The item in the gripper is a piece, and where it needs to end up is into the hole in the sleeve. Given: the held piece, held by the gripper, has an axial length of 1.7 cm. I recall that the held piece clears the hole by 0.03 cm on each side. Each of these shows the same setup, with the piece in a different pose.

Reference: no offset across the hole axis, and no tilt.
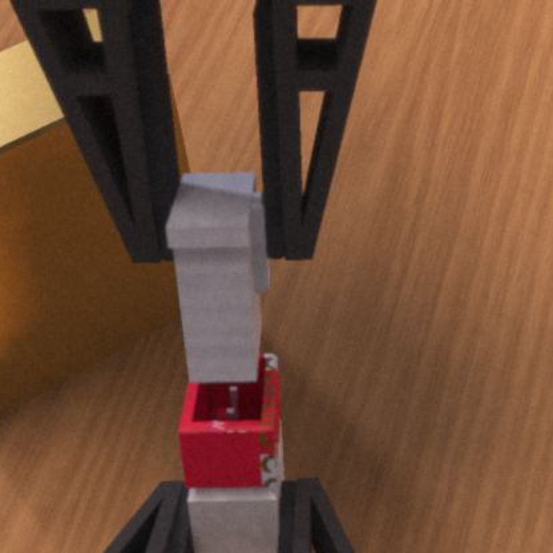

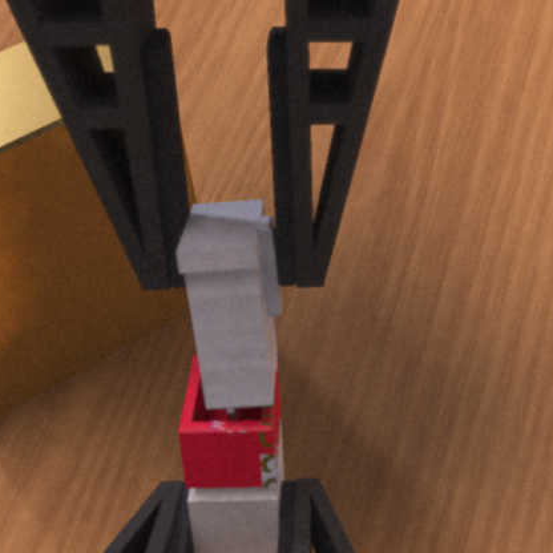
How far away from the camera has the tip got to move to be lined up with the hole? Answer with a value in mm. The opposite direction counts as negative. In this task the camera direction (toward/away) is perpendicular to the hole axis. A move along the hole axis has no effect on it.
1.7
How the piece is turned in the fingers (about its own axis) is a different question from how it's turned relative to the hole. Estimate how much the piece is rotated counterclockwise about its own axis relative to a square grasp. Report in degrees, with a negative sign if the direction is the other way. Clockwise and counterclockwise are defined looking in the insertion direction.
0
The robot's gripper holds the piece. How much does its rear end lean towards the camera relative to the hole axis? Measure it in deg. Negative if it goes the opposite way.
-4

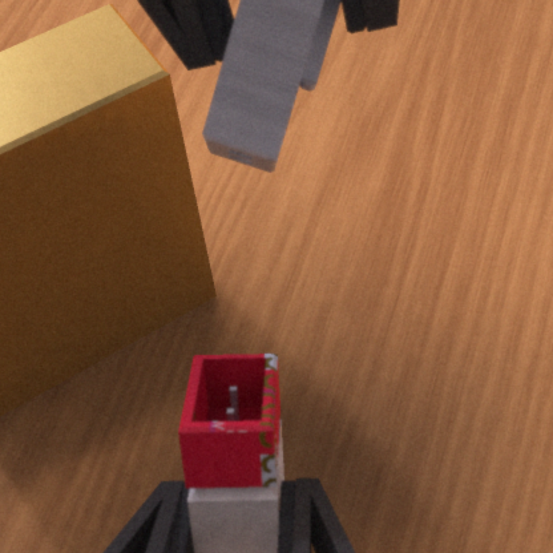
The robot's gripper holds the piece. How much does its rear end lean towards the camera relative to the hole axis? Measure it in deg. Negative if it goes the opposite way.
-26

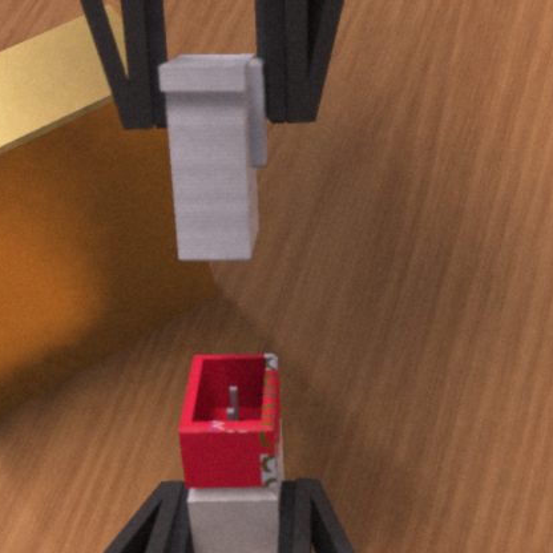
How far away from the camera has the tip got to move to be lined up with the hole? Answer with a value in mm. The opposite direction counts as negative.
-1.6
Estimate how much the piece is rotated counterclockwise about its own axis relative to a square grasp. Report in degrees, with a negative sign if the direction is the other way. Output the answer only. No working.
-13
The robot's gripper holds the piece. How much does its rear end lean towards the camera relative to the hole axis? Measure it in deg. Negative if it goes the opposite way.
-10

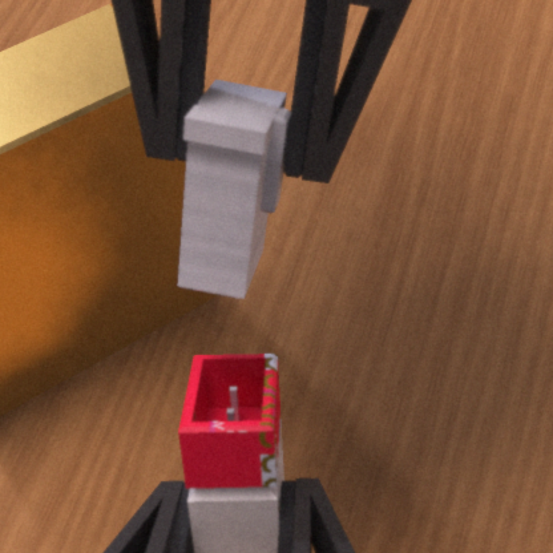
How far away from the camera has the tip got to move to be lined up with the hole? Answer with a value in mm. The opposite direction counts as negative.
-4.1
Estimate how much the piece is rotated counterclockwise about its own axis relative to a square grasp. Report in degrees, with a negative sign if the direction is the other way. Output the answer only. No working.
-7

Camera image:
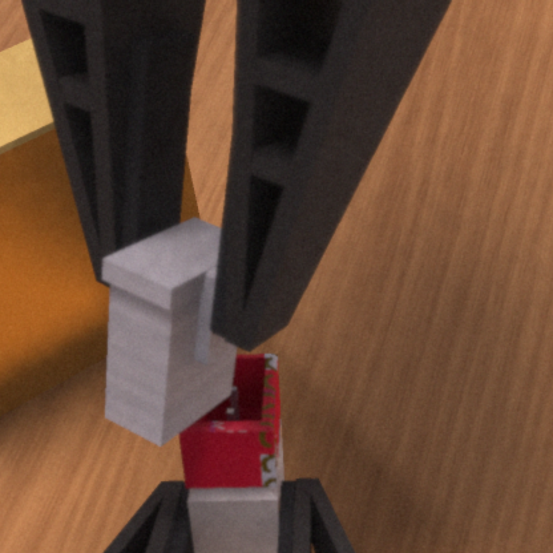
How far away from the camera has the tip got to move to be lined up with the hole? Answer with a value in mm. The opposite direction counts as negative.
6.6
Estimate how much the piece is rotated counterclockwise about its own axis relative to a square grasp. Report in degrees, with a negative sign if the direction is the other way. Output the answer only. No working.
0

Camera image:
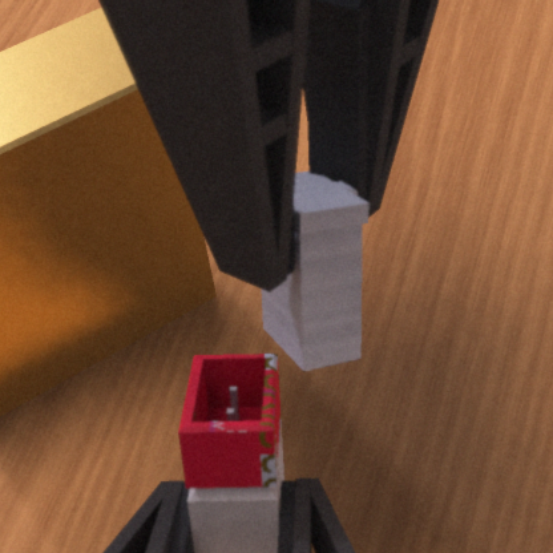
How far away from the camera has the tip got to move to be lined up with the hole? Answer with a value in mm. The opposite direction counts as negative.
-3.2
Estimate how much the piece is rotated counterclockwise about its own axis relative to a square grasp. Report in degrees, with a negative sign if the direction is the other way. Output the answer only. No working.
-29
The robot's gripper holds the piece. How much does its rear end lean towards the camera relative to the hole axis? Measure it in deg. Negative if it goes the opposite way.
-6

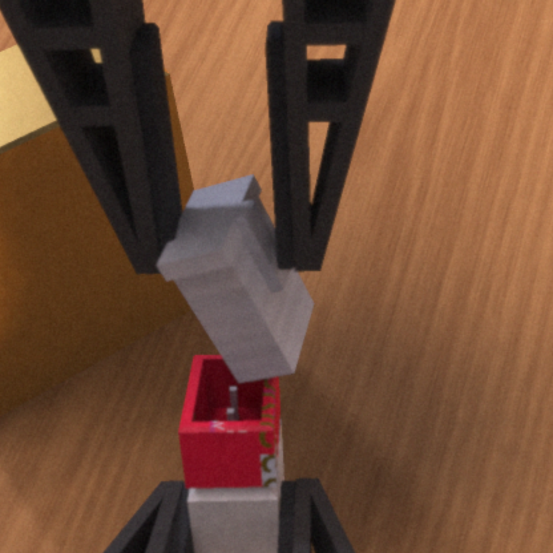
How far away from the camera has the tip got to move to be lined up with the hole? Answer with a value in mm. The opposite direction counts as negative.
-4.4
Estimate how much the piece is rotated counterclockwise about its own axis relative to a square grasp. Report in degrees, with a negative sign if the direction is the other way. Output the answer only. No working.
-12
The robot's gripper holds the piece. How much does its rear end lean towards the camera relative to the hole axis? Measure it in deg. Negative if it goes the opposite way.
5
